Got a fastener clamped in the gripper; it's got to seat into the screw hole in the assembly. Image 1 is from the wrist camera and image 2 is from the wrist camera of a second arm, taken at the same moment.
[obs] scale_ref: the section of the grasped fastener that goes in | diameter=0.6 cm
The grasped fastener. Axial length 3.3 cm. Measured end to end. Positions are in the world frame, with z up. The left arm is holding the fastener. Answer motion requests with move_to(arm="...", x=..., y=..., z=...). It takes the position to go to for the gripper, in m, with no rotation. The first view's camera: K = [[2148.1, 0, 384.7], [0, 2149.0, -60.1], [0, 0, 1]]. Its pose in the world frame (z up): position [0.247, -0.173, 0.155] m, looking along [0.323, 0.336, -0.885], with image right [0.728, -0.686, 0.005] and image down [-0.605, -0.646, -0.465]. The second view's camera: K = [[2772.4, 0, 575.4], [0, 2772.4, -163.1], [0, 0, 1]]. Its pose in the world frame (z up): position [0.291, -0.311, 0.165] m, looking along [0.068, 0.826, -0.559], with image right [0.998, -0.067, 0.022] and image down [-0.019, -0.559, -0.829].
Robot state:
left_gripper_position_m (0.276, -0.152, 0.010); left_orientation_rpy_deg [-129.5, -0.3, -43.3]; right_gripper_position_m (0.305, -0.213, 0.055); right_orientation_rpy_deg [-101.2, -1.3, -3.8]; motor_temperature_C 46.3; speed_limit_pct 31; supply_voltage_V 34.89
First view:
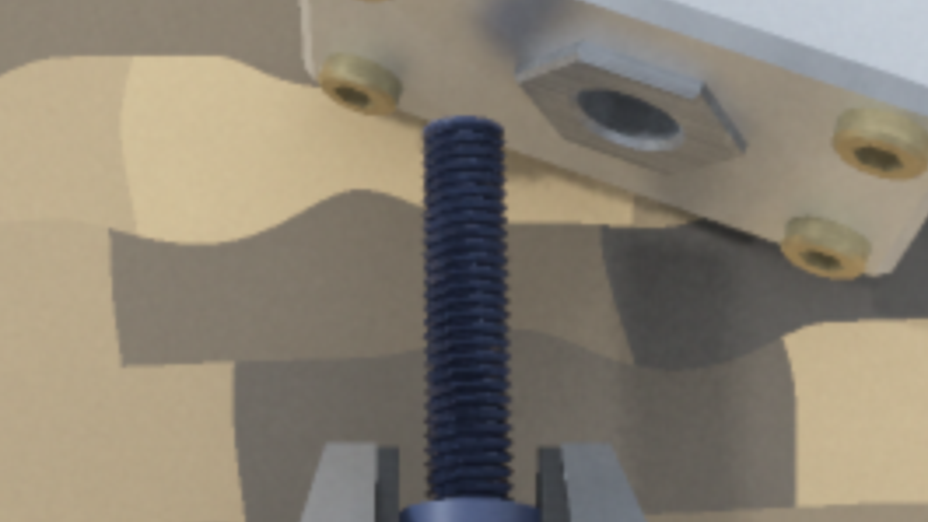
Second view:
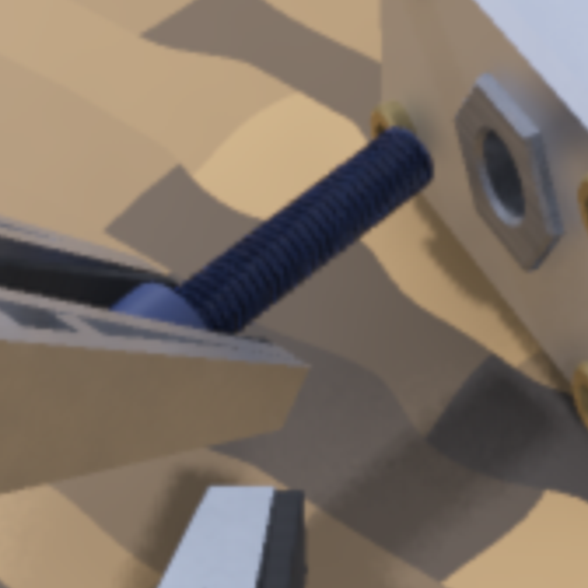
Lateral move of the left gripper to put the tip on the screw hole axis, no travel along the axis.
move_to(arm="left", x=0.281, y=-0.162, z=0.015)
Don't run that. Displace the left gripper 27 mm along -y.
move_to(arm="left", x=0.276, y=-0.179, z=0.010)
